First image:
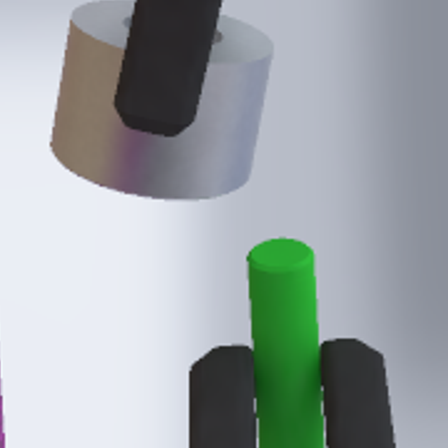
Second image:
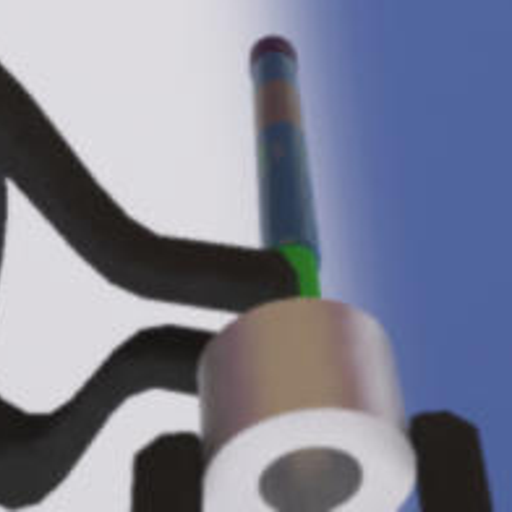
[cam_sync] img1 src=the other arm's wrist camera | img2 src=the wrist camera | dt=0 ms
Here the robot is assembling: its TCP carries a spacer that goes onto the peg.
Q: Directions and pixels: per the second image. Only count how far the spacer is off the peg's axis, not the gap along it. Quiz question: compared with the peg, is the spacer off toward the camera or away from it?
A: Toward it
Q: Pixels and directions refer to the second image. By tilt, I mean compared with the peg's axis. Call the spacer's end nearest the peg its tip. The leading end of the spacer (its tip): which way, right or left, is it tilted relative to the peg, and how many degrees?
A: Left, 2°
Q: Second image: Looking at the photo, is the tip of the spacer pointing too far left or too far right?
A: It's pointing too far left.
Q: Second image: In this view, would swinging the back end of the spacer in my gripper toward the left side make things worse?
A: No
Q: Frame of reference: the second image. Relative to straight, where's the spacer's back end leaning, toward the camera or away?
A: It's leaning away from the camera.
